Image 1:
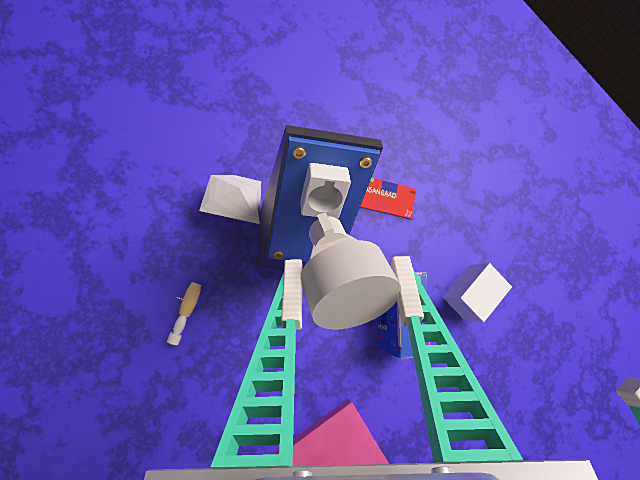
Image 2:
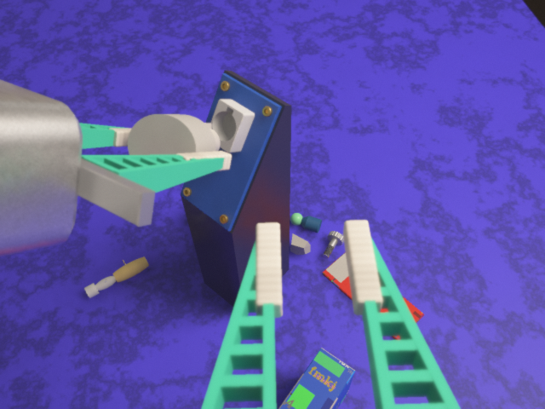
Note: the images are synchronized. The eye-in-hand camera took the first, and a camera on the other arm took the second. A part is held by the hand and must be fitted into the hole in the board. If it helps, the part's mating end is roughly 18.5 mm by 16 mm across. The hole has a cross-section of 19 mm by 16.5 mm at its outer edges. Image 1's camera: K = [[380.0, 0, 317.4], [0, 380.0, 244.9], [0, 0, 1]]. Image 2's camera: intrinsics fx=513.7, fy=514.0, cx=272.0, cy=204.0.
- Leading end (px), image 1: [324, 229]
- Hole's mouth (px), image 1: [325, 199]
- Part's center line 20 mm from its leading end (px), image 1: [337, 258]
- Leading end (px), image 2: [207, 142]
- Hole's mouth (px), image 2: [224, 126]
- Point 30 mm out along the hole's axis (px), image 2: [187, 128]
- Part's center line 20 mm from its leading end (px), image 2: [188, 144]
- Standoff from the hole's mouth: 11.0 mm
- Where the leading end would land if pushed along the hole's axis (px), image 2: [220, 141]
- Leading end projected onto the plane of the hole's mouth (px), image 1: [323, 213]
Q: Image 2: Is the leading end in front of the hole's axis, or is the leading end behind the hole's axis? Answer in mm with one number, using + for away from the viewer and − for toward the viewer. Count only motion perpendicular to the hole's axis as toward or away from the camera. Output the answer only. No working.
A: 3.7
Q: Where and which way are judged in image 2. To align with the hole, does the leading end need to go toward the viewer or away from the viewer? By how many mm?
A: Toward, 3.7 mm
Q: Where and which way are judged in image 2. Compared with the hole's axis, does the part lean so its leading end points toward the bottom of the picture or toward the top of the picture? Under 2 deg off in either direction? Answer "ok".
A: ok
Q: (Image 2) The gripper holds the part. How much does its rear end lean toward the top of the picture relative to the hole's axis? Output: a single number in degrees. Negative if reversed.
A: 0
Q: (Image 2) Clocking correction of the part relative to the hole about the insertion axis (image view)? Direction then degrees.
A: CW 22 deg
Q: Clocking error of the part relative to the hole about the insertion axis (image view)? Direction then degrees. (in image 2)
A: CCW 22 deg
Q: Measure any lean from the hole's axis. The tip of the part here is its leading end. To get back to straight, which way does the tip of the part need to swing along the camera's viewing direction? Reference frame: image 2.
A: Toward the camera
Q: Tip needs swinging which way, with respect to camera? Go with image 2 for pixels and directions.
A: Toward the camera.
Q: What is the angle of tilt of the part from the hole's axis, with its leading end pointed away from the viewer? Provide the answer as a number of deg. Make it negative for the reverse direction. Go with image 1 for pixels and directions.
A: 3
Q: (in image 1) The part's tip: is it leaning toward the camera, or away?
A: away
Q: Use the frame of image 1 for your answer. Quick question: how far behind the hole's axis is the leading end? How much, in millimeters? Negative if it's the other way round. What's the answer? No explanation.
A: 8.9
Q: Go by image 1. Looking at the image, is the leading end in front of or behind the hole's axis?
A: Behind
